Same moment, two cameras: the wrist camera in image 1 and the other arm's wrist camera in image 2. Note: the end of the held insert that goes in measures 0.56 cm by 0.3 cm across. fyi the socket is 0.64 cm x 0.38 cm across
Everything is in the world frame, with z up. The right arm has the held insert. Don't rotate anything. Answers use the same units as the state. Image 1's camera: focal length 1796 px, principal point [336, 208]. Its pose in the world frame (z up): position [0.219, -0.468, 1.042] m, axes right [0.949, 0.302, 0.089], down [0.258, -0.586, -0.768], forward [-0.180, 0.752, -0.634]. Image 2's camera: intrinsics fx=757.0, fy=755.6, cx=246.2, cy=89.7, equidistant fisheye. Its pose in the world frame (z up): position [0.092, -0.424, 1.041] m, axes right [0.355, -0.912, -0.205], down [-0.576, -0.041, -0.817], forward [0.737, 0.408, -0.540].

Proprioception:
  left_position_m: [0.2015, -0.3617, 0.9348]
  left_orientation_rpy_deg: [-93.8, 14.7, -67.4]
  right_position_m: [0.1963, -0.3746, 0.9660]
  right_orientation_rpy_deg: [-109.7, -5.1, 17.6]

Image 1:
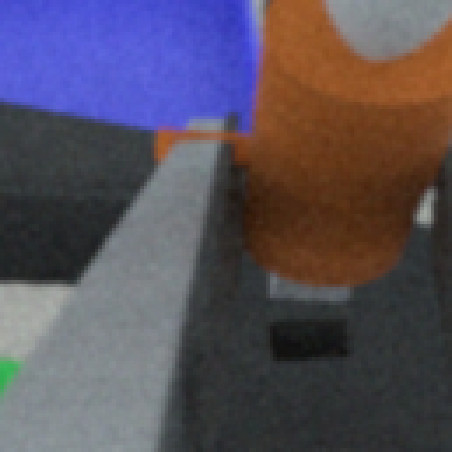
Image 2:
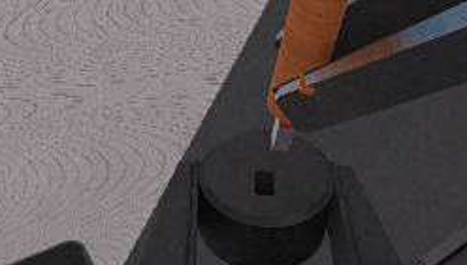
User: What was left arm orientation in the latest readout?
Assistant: [-93.8, 14.7, -67.4]
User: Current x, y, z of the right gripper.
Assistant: [0.1963, -0.3746, 0.9660]
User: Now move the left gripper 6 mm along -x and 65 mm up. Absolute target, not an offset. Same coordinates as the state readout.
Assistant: [0.1955, -0.3617, 0.9998]
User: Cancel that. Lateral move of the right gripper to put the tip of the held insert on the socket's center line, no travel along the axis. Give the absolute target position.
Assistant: [0.1956, -0.3727, 0.9665]
